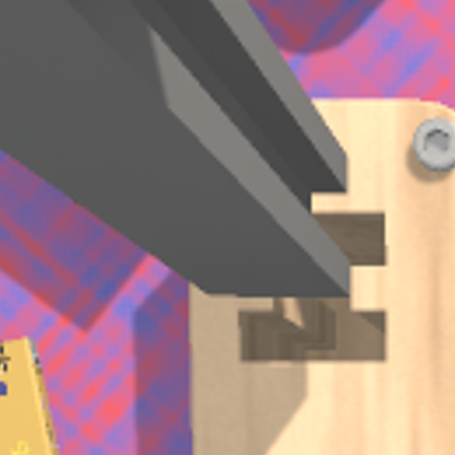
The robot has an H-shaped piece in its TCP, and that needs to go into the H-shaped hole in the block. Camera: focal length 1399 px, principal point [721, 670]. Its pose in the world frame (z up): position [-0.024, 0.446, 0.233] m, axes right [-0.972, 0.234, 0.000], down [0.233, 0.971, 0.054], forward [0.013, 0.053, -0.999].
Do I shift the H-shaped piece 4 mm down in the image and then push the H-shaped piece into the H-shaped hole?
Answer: No. Swing the H-shaped piece's rear end 3.7° left, pivoting on its tip. Then make that move, and push it straight in.
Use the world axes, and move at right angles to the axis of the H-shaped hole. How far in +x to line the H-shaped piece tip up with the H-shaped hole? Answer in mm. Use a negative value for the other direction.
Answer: 0
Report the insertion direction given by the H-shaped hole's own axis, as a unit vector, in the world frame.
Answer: [0.00, 0.00, -1.00]
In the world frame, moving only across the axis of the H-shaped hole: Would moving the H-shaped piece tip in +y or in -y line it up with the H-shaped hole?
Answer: +y
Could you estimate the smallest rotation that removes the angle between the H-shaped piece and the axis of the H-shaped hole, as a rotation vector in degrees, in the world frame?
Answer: [1, 4, 0]
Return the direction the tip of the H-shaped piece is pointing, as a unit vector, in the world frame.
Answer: [0.06, -0.02, -1.00]
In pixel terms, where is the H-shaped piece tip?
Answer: [279, 226]
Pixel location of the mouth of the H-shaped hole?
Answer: [312, 287]
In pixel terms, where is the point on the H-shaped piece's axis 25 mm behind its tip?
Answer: [210, 155]
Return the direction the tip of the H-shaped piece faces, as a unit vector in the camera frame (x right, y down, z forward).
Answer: [-0.06, -0.06, 1.00]
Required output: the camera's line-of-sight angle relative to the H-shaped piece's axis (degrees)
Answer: 19.3
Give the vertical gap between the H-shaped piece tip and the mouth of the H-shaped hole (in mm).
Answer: 10
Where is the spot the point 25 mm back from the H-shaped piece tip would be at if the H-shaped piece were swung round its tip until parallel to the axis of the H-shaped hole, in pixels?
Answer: [192, 154]
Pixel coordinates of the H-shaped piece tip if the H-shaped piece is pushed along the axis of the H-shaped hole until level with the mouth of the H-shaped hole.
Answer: [306, 249]
